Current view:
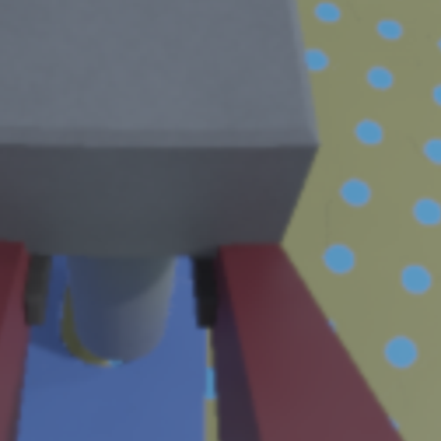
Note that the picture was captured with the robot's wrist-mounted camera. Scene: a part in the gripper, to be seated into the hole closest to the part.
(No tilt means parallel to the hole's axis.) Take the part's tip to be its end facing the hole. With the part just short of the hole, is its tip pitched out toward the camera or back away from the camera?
Back away from the camera

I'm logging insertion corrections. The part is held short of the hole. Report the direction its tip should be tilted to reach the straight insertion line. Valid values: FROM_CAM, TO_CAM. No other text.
TO_CAM

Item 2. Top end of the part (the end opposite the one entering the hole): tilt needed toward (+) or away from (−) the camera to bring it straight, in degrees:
-2°

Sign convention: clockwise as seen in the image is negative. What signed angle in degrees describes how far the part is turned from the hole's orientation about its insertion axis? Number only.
3

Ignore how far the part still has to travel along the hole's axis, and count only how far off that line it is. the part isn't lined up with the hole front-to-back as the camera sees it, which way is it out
forward, toward the camera

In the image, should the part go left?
Yes

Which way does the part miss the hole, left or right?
right

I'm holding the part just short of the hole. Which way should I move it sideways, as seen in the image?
Left.
